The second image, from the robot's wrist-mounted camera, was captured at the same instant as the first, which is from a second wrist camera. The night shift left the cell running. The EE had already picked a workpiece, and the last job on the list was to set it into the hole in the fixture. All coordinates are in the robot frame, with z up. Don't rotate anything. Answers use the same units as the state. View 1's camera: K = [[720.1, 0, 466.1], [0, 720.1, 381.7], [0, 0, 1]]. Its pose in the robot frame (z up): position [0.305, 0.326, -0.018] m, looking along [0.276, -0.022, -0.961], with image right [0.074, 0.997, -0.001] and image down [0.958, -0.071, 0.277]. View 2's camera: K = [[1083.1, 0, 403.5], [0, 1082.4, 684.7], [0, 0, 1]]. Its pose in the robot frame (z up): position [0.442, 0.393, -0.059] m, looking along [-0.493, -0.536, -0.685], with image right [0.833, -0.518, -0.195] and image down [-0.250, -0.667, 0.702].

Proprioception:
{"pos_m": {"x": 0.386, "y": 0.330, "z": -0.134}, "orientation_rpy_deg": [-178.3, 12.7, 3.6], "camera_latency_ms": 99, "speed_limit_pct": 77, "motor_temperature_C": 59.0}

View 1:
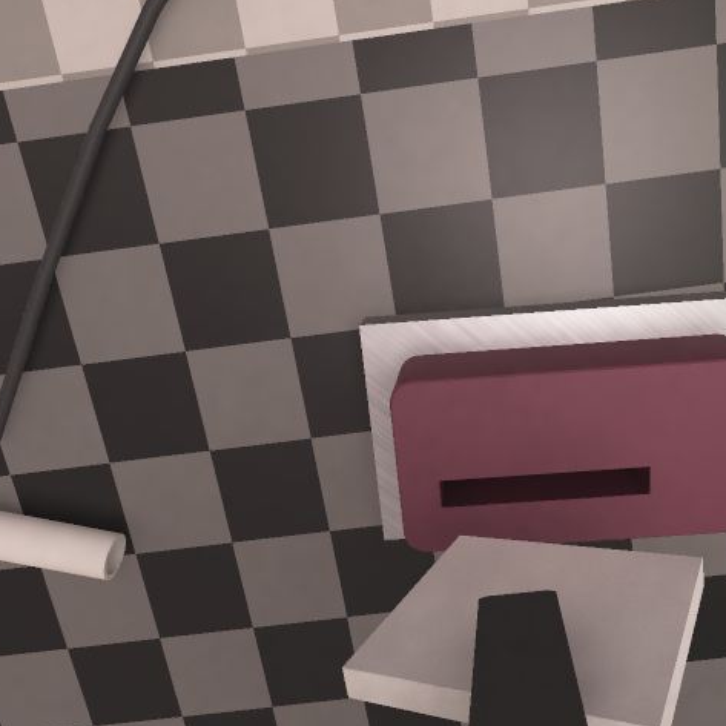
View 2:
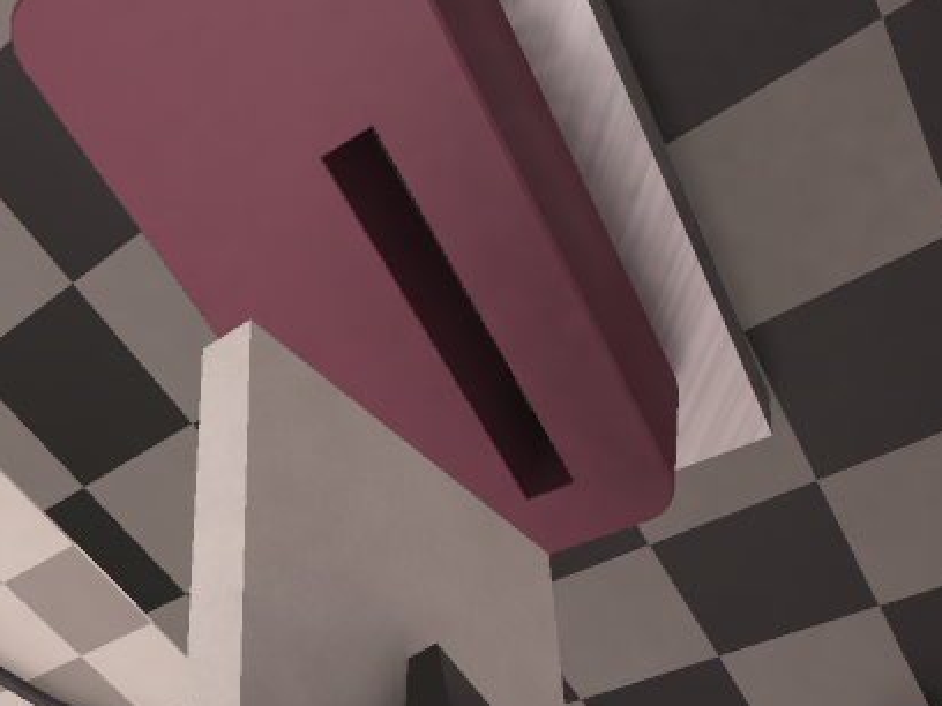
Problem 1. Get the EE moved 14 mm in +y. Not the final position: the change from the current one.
{"x": 0.000, "y": 0.014, "z": 0.000}
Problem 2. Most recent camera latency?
99 ms
